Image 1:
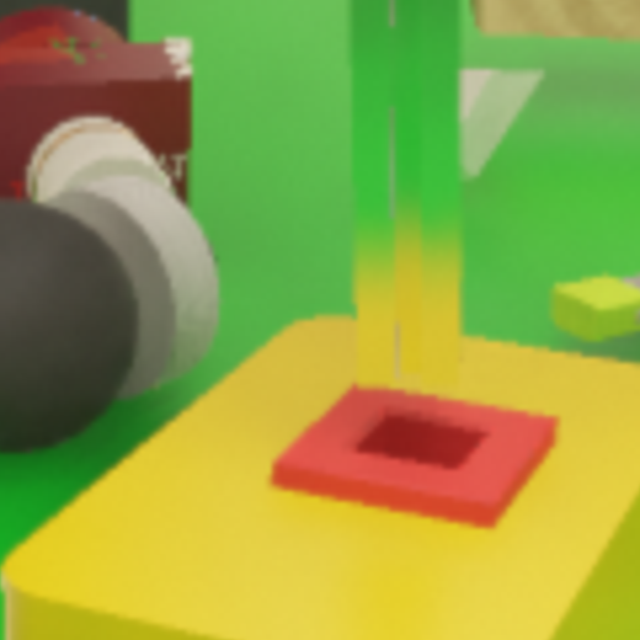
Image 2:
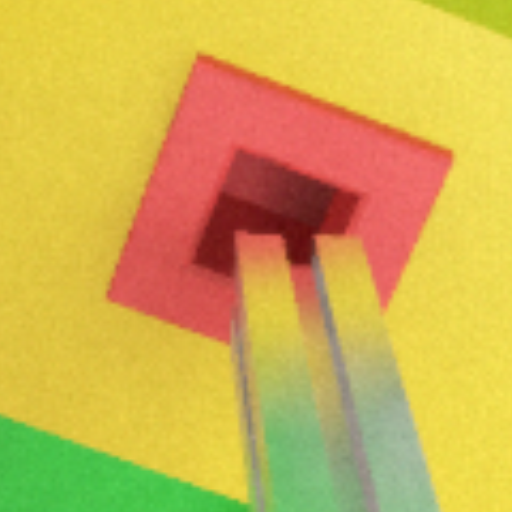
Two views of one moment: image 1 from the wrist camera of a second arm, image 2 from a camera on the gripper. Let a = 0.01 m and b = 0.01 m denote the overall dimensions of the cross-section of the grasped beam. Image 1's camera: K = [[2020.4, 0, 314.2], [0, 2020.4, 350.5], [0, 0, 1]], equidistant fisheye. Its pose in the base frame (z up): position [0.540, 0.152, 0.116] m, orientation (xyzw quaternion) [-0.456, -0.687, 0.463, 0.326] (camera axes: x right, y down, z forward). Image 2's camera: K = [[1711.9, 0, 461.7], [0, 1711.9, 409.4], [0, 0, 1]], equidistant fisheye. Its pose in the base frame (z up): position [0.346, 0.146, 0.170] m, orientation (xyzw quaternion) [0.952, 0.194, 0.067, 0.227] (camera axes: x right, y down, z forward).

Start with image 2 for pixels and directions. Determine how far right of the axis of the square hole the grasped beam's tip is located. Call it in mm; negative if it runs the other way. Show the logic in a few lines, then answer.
Leading end at (293, 290), square hole at (274, 232)
Gap along the axis ≈ 9.1 mm
Pushed straight in, it lands at (298, 248)
Its miss has a component of 26.2 px right
Scale that way ≈ 11.63 px/mm
Offset = 26.2 / 11.63 = 2.3 mm
=> 2.3
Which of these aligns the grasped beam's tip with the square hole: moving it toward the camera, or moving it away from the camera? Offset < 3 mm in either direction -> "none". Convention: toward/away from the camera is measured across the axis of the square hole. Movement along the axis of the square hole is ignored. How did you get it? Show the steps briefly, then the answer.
Image 2: leading end at (293, 290), square hole at (274, 232)
Image 1: leading end at (410, 361), square hole at (419, 436)
Let g be the gap along the axis, d the offset away from image 2's camera, and s the offset to the right in image 2
s ≈ 2.3 mm
In image 2 it looks 4.4 mm out along the axis: 0.37 g + 0.93 d - 0.02 s = 4.4
In image 1 it looks 7.5 mm out along the axis: 0.92 g + 0.03 d - 0.4 s = 7.5
Solving: g = 9.1 mm, d = 1.2 mm
=> none
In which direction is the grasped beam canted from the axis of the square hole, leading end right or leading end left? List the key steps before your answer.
Leading end at (293, 290)
30 mm back along its center line: (334, 492)
If it were straight, that would be at (271, 472)
The difference has a component of 65.0 px right
At about 15.19 px/mm, that's 65.0 / 15.19 = 4.3 mm
Its tail end leans asin(4.3 / 30) = 8° that way, so its leading end points left
=> Left
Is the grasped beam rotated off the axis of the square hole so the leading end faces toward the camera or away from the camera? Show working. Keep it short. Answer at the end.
If it were straight, the grasped beam would be seen about 24° from end-on
It's seen about 27° from end-on
Its tail end leans 27 - 24 = 3° away from the camera, so its leading end points toward the camera
=> Toward
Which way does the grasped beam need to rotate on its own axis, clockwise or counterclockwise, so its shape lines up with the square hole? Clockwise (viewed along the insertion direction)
Clockwise
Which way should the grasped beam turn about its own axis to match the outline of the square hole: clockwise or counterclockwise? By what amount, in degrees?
Clockwise, 17°
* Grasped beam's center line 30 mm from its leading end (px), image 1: (407, 82)
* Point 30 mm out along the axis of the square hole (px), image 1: (433, 155)
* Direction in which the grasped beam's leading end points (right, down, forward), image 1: [0.03, 0.88, 0.48]
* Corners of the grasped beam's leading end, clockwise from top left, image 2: (235, 233), (359, 236), (349, 346), (229, 344)
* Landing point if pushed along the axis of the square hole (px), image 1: (406, 444)
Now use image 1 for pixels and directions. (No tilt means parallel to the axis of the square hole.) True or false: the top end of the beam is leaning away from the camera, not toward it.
False
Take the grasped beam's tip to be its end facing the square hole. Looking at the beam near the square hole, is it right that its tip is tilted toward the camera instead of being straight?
No
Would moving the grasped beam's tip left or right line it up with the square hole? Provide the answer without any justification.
Right
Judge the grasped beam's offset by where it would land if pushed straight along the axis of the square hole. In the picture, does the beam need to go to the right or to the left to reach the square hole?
It needs to go to the right.
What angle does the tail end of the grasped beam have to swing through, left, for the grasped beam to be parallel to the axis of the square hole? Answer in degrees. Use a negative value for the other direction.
-3
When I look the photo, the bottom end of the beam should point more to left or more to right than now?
left
